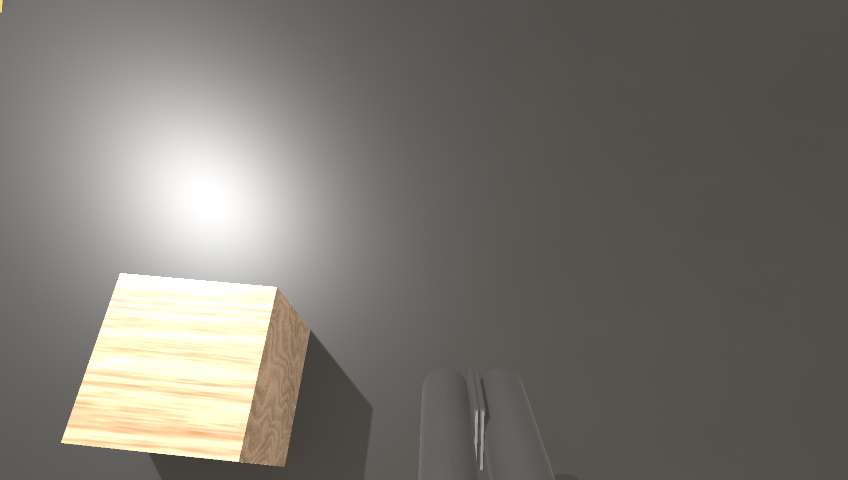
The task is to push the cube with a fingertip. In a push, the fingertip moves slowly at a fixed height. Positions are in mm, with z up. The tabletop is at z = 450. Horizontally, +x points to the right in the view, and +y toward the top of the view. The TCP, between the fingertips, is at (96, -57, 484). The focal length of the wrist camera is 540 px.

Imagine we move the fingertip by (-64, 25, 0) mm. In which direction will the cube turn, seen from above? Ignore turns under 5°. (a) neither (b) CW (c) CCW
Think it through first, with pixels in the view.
The push goes from (472, 394) to (233, 300).
In the view, it goes mostly left.
The center of mass is at (207, 376). Projected to the push's height, it's at (188, 367).
The push's line passes above the center of mass.
Pushing left, above the center of mass, turns it counterclockwise.
Answer: c
